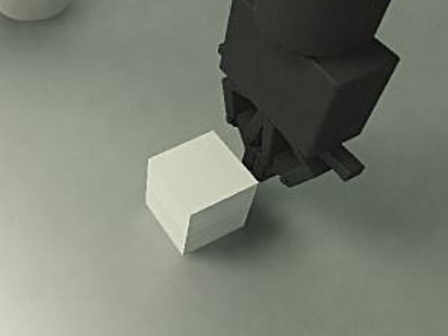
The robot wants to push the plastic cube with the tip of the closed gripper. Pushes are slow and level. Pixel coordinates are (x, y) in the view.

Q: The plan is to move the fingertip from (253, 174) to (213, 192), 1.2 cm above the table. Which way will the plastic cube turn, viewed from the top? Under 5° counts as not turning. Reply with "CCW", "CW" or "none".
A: none
